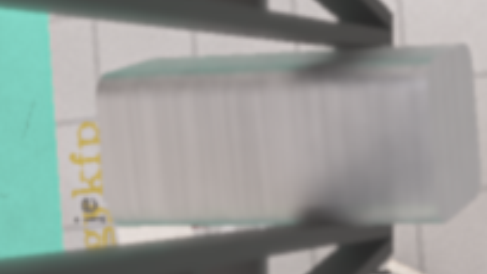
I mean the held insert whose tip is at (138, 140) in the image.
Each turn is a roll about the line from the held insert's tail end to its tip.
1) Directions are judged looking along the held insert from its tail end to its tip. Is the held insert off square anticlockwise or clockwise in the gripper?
Anticlockwise
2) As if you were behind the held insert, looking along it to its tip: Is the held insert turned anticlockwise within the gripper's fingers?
Yes
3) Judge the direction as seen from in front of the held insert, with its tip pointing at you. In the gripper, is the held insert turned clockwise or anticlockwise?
Clockwise
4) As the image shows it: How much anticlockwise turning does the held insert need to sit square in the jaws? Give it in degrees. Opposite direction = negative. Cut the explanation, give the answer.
-11
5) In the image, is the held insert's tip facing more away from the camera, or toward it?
Away
